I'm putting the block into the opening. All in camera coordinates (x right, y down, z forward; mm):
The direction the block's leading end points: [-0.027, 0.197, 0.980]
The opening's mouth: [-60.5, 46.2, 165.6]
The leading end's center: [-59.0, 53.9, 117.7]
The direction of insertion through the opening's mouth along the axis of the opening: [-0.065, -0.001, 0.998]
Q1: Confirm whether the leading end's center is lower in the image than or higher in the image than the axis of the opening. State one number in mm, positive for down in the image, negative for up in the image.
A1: +8
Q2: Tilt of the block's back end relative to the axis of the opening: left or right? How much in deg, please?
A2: left, 2°
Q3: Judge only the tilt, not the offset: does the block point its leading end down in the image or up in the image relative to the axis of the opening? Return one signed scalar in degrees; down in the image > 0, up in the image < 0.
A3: +11
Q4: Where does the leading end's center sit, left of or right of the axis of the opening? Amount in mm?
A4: left, 2 mm
